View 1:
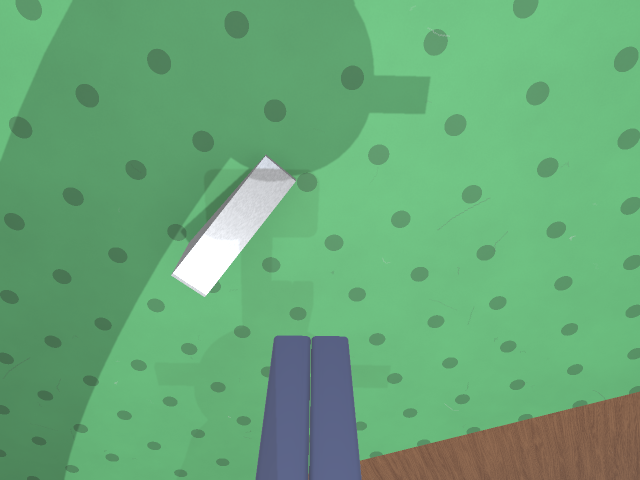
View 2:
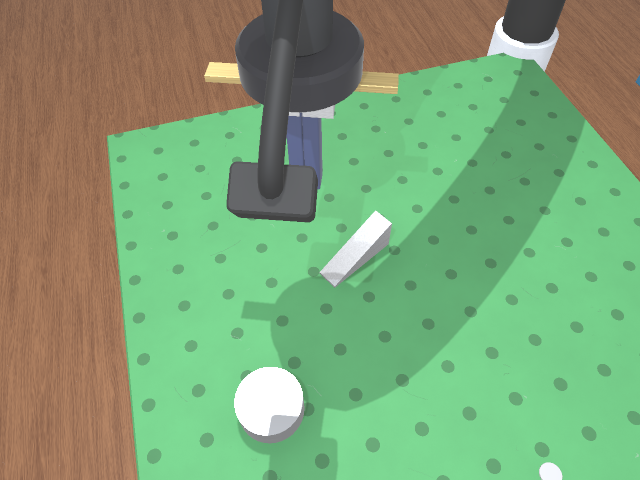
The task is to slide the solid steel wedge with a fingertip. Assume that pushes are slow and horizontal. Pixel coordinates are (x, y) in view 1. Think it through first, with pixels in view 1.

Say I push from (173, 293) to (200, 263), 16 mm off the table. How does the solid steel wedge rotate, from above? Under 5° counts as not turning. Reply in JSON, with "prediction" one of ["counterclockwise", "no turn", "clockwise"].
Center of mass: (225, 234)
The line of the push goes through the center of mass.
That leaves almost no lever to turn it.
Answer: {"prediction": "no turn"}
